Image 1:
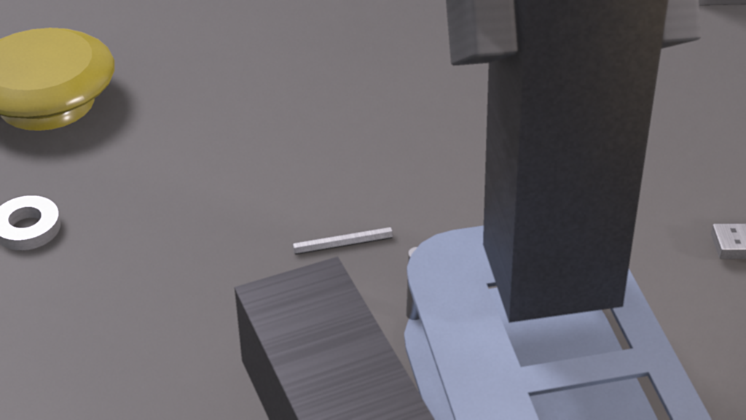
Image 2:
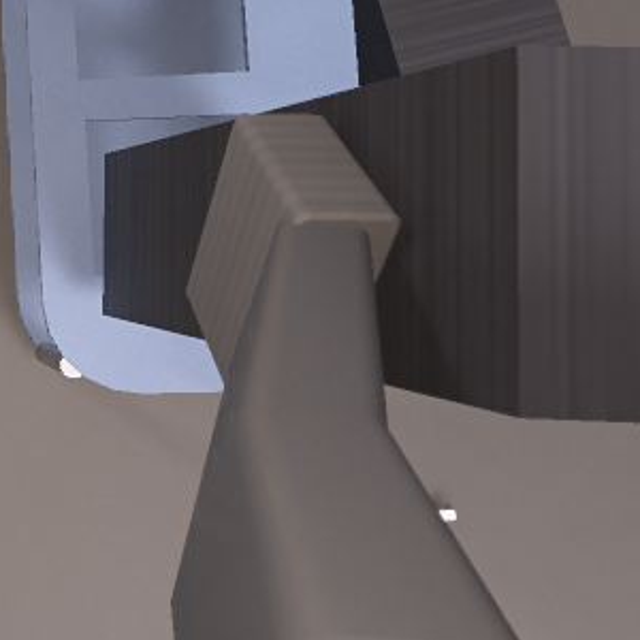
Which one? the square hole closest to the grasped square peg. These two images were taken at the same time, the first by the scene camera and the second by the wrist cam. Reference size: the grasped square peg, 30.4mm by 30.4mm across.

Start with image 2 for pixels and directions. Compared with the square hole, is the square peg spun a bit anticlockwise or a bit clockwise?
clockwise
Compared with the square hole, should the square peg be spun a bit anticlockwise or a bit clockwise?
anticlockwise
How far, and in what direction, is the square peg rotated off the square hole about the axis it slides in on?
3.8 degrees clockwise
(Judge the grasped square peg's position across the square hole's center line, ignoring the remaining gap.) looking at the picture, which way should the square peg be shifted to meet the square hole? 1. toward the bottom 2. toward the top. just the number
2
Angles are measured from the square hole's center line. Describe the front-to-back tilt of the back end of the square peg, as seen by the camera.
Leaning away from the camera
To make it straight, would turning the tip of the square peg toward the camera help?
No
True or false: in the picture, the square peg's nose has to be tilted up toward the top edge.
False
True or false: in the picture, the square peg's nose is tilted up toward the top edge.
True
